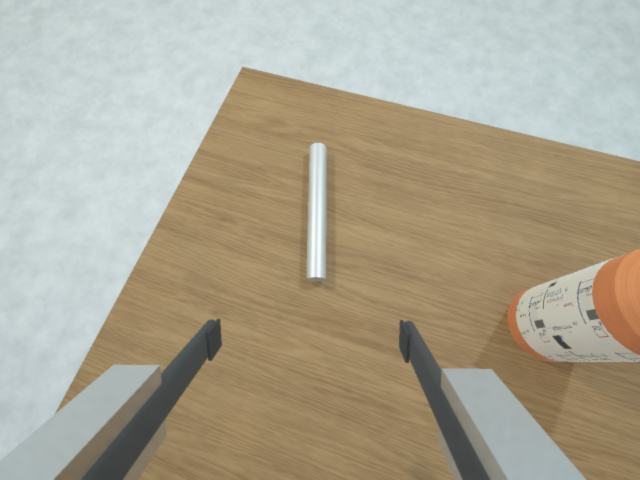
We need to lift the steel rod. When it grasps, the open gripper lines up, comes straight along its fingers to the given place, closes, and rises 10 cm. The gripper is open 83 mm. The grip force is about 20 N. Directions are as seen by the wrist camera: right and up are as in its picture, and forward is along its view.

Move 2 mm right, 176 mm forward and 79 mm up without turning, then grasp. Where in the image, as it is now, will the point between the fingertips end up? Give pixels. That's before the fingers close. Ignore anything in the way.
(317, 204)

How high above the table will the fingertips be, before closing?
11 mm

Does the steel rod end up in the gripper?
Yes
